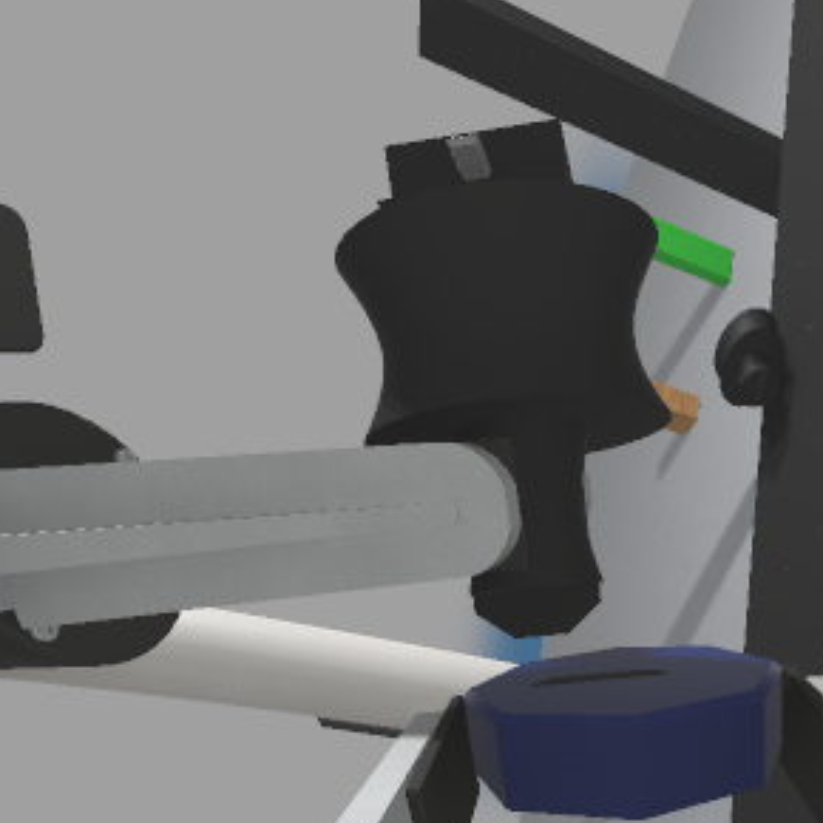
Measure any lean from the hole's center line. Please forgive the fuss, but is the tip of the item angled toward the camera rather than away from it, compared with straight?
Yes
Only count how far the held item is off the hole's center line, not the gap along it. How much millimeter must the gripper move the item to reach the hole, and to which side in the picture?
9.7 mm to the right
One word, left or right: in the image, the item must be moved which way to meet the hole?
right
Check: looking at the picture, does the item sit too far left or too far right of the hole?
Too far left
